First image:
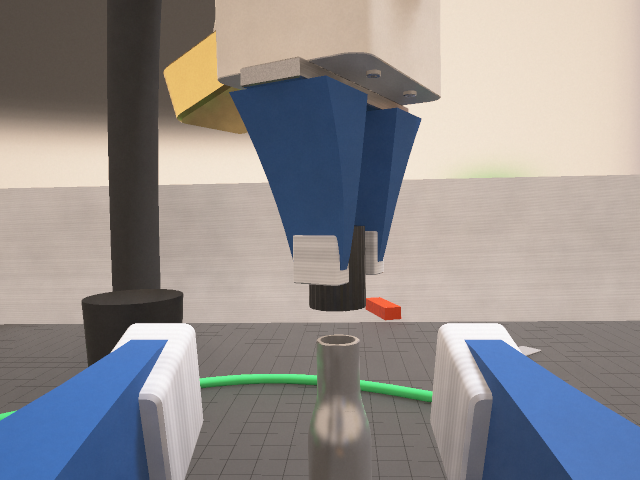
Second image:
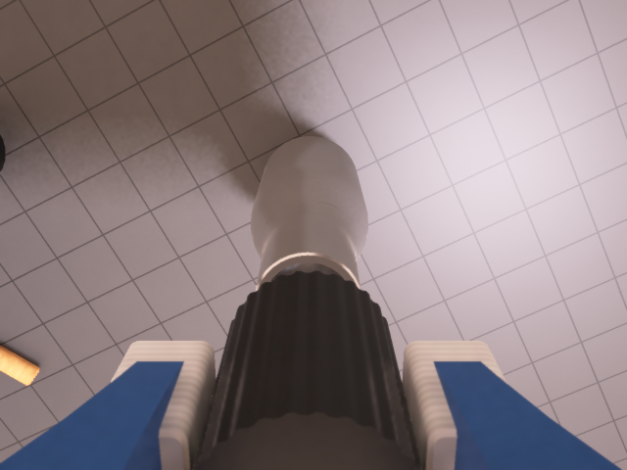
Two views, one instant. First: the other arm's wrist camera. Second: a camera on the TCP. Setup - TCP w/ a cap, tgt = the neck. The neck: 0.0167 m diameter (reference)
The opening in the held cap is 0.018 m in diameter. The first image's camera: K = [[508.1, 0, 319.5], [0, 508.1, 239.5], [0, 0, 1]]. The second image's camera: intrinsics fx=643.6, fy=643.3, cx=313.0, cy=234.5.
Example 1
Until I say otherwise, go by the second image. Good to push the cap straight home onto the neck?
Yes. It's lined up and straight, so slide it straight on.
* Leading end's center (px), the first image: x=337, y=306
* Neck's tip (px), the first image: x=337, y=339
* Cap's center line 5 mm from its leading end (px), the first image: x=337, y=293
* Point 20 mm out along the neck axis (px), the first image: x=337, y=288
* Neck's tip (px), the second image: x=308, y=303
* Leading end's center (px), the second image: x=309, y=345
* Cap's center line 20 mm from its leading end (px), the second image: x=308, y=439
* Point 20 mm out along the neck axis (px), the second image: x=306, y=373
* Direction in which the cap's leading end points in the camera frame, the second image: [0.00, -0.33, 0.94]
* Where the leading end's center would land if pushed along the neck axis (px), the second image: x=309, y=303
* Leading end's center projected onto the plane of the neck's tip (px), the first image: x=338, y=339
